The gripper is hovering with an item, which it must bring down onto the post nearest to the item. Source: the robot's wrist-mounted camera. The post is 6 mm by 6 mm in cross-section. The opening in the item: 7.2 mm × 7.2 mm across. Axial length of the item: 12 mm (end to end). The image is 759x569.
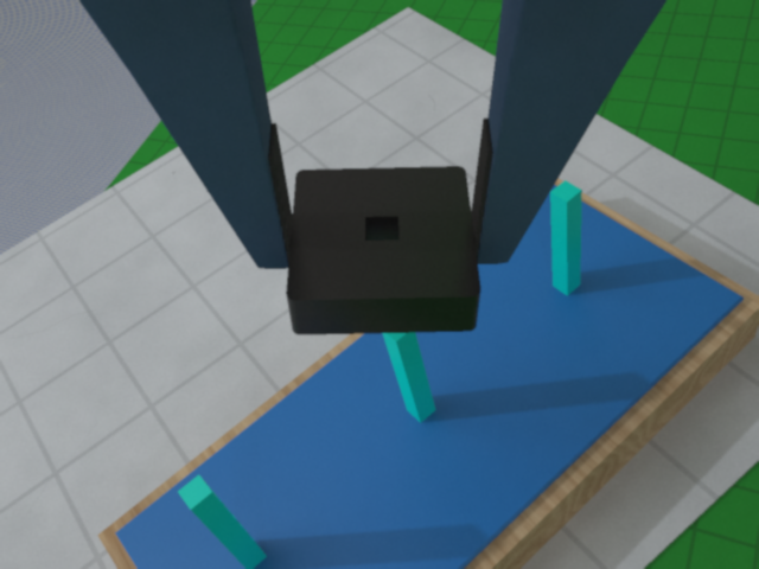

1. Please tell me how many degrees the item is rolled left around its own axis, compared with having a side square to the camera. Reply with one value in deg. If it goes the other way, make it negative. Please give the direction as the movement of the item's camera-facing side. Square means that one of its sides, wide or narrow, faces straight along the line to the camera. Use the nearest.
0.0
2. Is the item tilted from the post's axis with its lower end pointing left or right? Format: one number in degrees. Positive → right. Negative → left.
-9.8
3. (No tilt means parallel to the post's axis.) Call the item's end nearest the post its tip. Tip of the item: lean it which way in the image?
Right
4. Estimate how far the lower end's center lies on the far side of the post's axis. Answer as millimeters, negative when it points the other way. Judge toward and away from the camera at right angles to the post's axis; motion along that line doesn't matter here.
-1.8
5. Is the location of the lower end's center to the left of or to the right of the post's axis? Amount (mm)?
0.9 mm right
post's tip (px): [397, 327]
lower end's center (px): [382, 264]
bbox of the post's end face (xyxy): [380, 314, 414, 341]
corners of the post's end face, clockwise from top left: [380, 328], [398, 314], [414, 327], [396, 341]
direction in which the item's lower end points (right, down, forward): [0.02, 0.65, 0.76]
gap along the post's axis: 26.8 mm
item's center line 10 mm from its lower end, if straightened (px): [374, 235]
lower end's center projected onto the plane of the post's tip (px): [402, 332]
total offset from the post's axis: 2.0 mm
